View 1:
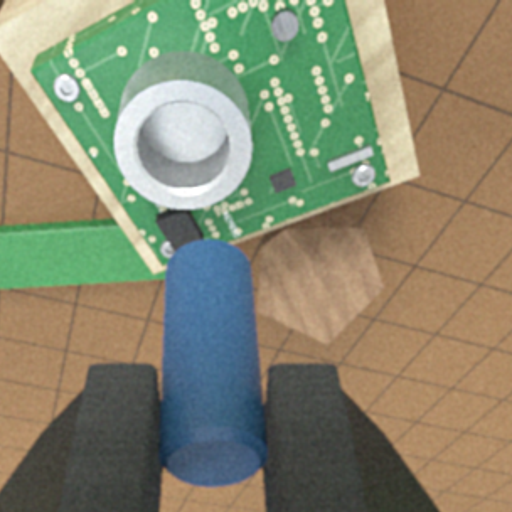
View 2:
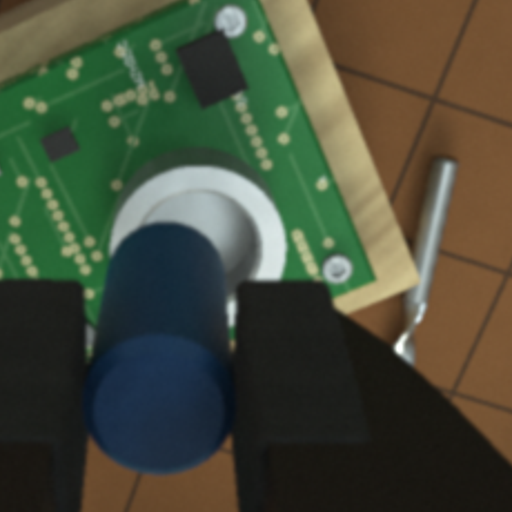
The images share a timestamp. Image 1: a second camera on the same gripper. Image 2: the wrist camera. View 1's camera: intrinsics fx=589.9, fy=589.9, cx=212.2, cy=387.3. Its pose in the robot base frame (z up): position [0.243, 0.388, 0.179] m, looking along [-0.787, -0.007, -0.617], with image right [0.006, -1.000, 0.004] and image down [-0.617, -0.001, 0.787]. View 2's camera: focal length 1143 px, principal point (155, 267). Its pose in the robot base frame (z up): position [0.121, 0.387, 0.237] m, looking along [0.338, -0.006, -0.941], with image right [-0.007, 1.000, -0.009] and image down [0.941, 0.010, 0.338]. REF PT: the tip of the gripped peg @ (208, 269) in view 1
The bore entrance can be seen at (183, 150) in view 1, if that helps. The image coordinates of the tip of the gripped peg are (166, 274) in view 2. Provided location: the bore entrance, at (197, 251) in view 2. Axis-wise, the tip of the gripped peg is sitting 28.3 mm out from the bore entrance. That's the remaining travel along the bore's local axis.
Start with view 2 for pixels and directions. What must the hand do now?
Move the gripped peg 5 mm to the right and 7 mm further from the camera. Then slide it straight in.
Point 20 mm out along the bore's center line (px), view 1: (180, 210)
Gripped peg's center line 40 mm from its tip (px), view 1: (213, 462)
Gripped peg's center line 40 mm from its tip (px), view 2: (158, 410)
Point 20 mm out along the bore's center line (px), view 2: (201, 297)
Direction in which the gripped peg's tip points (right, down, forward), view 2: [0.03, -0.33, 0.94]
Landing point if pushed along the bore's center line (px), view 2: (166, 211)
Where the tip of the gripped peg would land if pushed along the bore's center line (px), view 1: (208, 179)
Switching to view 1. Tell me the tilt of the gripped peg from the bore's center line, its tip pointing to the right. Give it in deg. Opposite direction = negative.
-1
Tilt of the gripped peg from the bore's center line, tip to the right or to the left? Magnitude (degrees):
Left, 1 deg
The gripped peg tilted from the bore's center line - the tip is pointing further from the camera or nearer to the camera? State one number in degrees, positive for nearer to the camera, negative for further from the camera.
1
